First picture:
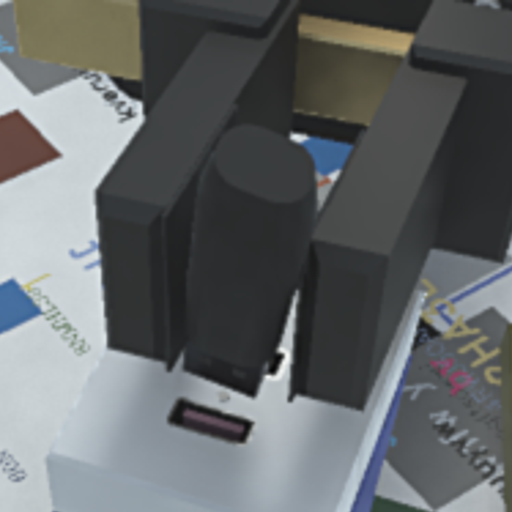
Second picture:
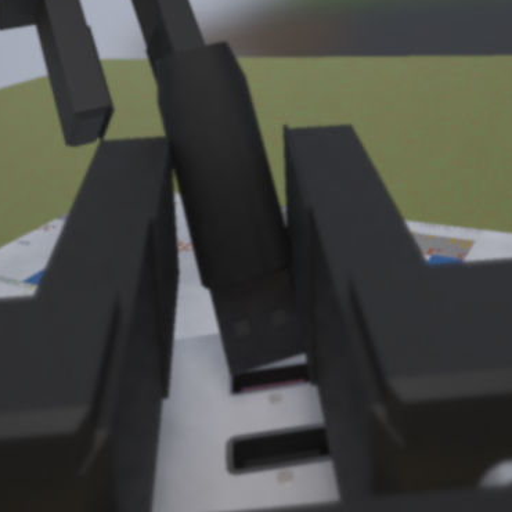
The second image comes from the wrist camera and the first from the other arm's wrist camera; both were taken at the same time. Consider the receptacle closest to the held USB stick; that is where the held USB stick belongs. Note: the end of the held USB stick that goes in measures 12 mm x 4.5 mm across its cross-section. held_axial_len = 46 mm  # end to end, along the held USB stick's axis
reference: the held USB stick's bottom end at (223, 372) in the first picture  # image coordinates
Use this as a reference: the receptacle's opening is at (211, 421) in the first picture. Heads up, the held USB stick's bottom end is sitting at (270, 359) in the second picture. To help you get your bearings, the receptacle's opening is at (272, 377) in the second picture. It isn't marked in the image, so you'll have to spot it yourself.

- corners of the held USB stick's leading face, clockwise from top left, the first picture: (191, 345), (265, 374), (255, 400), (181, 371)
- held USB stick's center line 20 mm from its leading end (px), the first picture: (238, 298)
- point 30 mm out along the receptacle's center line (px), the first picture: (219, 260)
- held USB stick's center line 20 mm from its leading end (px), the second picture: (235, 219)
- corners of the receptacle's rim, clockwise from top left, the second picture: (231, 373), (310, 362), (315, 382), (232, 394)
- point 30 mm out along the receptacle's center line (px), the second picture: (250, 184)
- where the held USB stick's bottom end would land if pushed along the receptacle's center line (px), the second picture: (274, 397)
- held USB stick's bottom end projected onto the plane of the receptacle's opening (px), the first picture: (221, 400)
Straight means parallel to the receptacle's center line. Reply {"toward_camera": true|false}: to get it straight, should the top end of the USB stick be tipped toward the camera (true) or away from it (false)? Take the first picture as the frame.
{"toward_camera": false}
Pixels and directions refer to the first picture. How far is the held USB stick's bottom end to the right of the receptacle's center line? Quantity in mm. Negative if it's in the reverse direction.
+1.4
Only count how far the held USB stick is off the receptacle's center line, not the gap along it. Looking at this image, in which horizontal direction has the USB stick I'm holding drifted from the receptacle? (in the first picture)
To the right.
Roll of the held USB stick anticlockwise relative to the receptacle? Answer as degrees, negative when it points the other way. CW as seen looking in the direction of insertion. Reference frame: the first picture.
-0.1
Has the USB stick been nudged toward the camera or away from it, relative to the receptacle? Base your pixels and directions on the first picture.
Away from it
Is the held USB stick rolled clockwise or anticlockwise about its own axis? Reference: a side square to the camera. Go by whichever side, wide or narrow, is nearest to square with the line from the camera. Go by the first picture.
clockwise
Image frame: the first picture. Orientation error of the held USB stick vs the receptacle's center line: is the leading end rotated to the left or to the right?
left
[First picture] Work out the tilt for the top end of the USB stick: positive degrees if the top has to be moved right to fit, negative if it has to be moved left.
-3.9°
